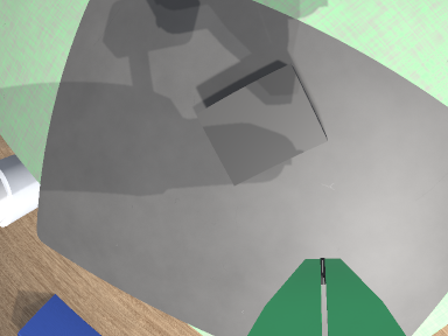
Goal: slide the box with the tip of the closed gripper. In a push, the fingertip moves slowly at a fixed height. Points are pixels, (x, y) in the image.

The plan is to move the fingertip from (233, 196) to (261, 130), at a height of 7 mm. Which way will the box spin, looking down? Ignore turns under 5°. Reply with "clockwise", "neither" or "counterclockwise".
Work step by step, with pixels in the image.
In the image, it goes mostly up.
The center of mass is at (263, 124).
The push's line passes through the center of mass.
Pushing up, through the center of mass, slides it with almost no turn.
Answer: neither
